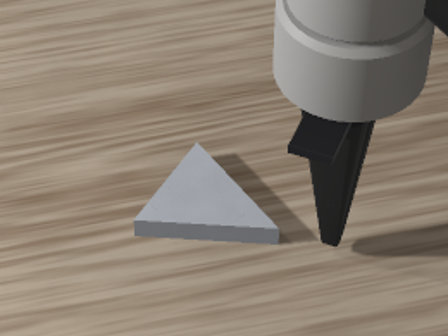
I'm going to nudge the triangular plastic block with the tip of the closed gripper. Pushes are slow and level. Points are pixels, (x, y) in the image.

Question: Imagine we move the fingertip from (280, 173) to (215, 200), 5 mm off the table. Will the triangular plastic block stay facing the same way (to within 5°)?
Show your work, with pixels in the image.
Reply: In the image, it goes mostly left.
The center of mass is at (203, 204).
The push's line passes through the center of mass.
Pushing left, through the center of mass, slides it with almost no turn.
Answer: Yes.
